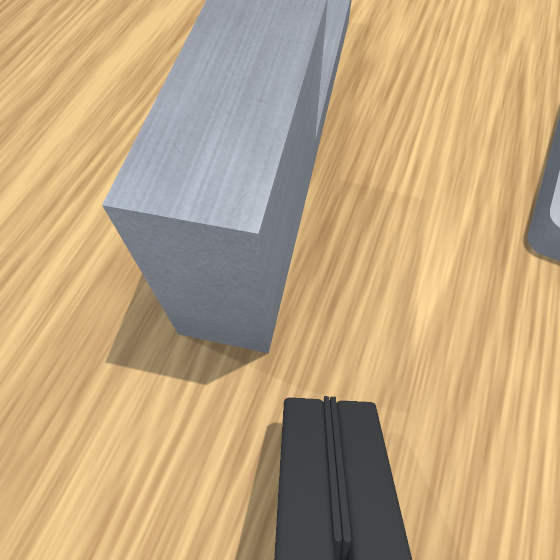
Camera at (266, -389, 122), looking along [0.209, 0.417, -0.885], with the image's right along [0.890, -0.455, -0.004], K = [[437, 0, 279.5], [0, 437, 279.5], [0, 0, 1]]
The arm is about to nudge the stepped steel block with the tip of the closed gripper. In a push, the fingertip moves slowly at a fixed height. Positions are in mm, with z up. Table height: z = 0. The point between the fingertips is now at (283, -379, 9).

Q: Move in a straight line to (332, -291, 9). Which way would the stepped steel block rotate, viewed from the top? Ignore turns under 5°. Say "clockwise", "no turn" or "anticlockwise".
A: no turn

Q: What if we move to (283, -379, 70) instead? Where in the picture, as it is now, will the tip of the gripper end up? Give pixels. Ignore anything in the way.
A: (370, 356)

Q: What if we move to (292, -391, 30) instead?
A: (407, 455)
